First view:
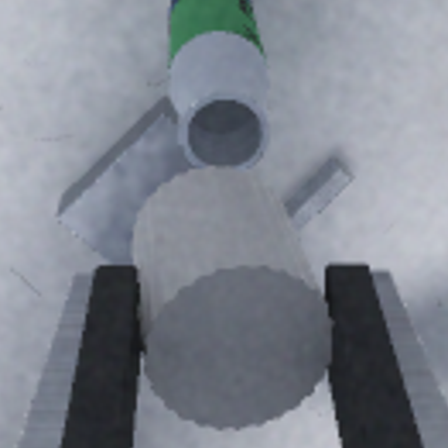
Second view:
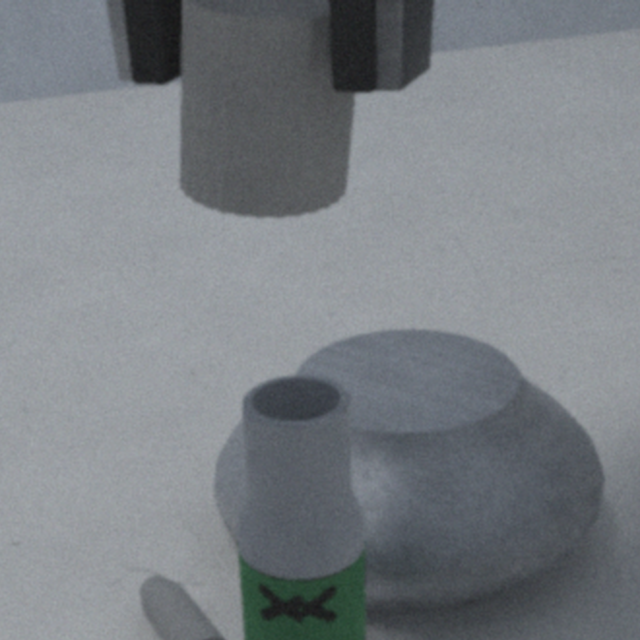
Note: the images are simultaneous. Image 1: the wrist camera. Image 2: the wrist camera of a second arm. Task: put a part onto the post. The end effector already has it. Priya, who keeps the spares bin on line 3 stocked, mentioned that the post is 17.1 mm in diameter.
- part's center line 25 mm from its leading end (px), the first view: [239, 344]
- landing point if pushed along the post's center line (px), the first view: [204, 137]
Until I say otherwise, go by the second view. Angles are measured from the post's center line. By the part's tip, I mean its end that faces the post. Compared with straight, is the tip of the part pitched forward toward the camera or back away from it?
The tip is pitched back away from the camera.
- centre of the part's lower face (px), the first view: [211, 238]
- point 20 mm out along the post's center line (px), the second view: [291, 280]
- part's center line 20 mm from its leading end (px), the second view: [270, 40]
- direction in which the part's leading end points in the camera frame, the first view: [-0.13, -0.31, 0.94]
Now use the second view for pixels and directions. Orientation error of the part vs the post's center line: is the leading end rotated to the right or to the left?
left
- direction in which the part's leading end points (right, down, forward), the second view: [0.00, 0.79, 0.61]
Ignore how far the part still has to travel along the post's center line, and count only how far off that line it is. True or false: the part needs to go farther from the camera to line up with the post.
False
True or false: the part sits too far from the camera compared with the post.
True
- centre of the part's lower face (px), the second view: [262, 184]
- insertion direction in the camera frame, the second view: [0.09, 0.81, 0.57]
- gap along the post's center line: 34.5 mm
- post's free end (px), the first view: [224, 134]
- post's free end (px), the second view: [296, 399]
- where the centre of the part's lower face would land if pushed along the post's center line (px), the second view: [272, 396]
